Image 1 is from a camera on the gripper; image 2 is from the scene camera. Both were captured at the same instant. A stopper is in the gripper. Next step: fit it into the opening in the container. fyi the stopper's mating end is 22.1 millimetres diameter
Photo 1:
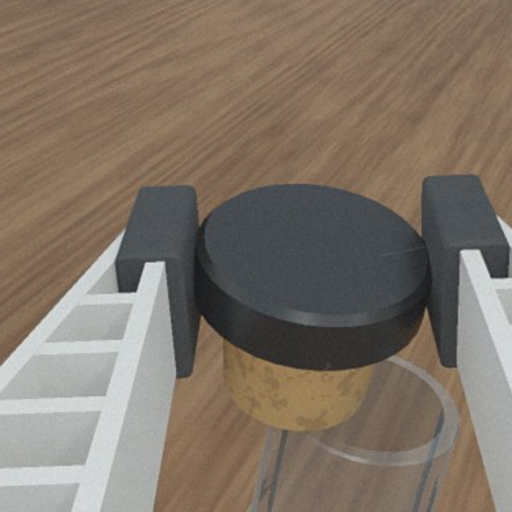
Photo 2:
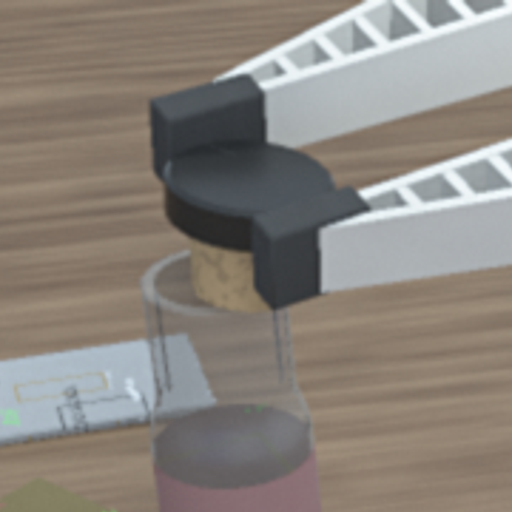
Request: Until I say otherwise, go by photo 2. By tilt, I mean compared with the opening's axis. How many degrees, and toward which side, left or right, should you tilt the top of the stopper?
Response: 6.8 degrees, left

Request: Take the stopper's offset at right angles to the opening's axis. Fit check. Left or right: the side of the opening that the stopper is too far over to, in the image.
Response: Right

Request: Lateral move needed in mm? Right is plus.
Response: -6.2 mm

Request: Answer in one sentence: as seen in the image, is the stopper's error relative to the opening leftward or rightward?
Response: Its error is rightward.

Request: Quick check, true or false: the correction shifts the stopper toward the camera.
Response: False

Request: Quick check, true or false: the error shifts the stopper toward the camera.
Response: True

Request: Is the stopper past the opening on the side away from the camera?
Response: No
